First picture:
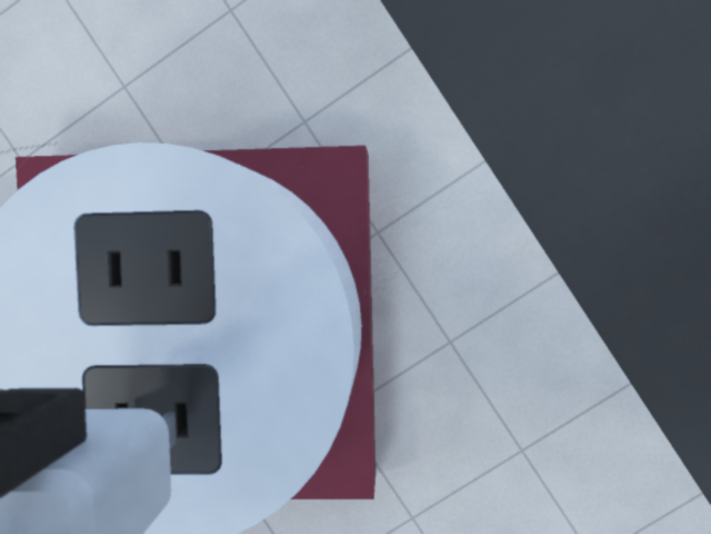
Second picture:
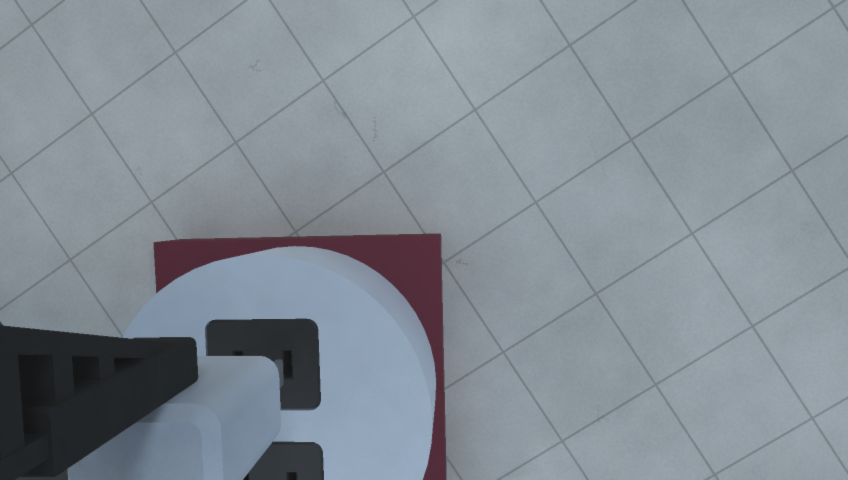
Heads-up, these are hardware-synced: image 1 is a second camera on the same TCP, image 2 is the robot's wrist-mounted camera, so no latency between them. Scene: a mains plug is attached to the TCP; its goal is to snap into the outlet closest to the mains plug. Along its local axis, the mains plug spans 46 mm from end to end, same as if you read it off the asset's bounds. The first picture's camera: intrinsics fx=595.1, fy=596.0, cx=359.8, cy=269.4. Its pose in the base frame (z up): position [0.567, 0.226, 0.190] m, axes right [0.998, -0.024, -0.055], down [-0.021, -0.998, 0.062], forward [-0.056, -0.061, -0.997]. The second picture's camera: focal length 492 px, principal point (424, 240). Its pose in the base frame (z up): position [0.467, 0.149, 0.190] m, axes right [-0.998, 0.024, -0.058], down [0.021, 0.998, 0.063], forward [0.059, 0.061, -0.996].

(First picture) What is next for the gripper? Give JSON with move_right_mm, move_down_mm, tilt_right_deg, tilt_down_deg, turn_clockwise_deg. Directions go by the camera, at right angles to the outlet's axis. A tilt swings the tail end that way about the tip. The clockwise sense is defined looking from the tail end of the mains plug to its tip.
{"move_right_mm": 0.0, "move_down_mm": 0.1, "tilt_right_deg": 0, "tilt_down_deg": 0, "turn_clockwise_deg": 0}
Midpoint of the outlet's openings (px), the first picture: (151, 420)
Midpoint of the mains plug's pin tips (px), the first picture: (142, 427)
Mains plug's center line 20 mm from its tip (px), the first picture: (92, 466)
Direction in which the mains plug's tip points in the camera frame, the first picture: [0.05, -0.07, 1.00]
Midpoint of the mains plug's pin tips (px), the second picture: (255, 371)
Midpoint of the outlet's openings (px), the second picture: (262, 365)
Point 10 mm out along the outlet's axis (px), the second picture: (246, 378)
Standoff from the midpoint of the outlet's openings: 4.9 mm
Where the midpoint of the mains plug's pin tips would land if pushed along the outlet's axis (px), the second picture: (262, 365)
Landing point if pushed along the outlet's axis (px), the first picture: (151, 419)
